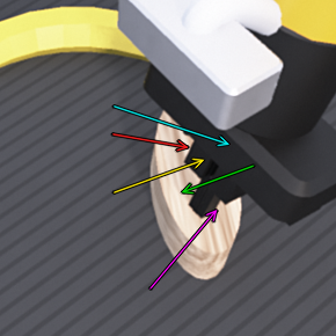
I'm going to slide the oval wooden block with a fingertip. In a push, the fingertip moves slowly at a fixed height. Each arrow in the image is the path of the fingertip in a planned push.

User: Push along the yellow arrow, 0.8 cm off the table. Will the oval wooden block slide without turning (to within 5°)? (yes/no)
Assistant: no

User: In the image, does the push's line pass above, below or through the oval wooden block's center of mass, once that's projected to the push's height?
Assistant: Above it

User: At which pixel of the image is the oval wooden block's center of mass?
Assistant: (193, 185)

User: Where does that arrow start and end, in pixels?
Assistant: From (113, 192) to (202, 160)
